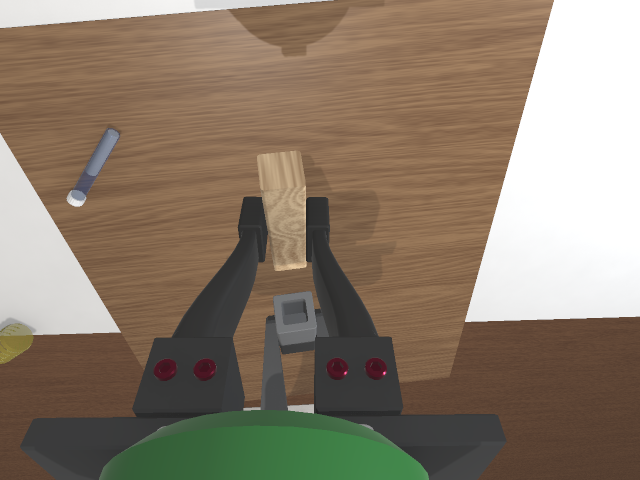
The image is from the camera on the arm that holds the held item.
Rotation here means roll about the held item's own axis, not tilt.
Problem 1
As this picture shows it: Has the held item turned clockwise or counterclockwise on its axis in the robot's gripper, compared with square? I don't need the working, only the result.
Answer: Counterclockwise
